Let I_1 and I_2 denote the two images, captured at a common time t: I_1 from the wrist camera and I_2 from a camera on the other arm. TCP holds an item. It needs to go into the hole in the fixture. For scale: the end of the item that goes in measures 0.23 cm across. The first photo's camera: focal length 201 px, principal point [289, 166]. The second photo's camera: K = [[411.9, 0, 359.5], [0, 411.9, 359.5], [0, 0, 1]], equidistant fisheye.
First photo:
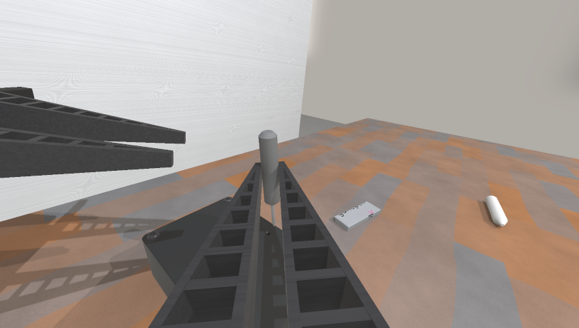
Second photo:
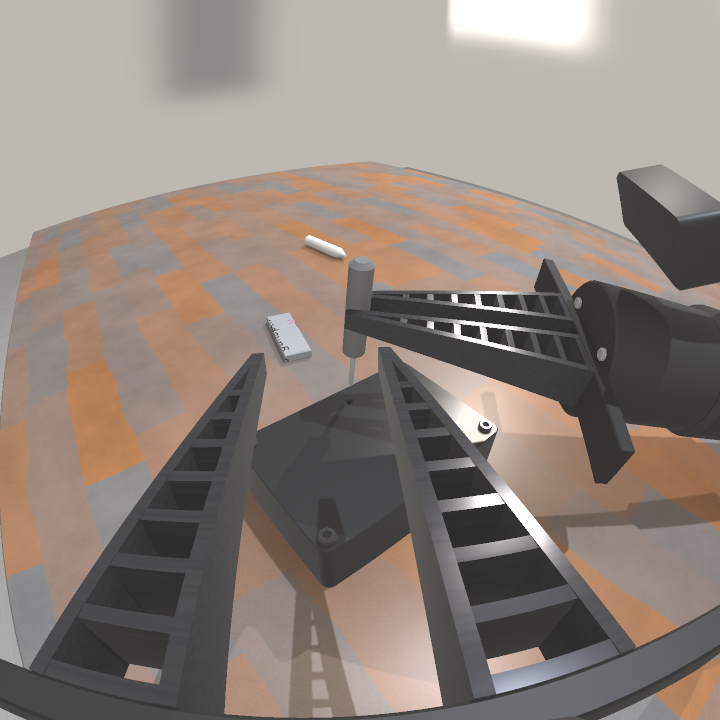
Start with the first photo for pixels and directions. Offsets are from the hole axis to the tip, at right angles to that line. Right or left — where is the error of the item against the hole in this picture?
Right
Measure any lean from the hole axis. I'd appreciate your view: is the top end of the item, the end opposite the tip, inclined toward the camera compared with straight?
Yes
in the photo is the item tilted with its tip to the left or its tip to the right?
right
